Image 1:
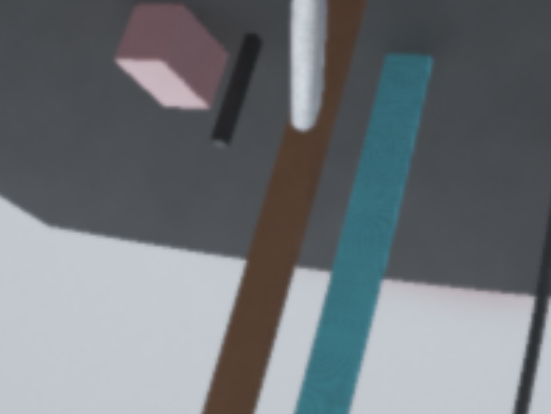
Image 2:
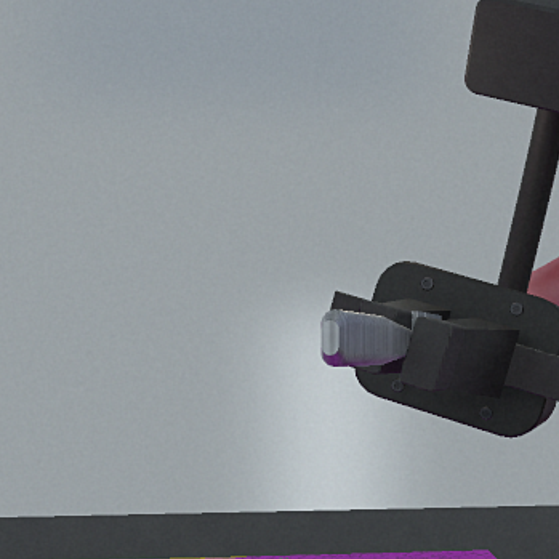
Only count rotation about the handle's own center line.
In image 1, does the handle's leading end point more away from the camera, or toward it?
away
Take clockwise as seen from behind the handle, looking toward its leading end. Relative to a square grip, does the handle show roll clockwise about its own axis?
yes
